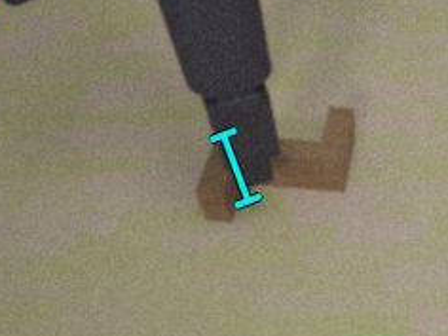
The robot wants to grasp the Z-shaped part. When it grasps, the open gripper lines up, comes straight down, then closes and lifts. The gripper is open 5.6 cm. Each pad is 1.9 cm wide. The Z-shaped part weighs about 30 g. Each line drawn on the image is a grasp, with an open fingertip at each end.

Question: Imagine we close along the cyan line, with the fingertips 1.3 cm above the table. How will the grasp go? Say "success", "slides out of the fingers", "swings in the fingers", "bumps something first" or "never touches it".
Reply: success
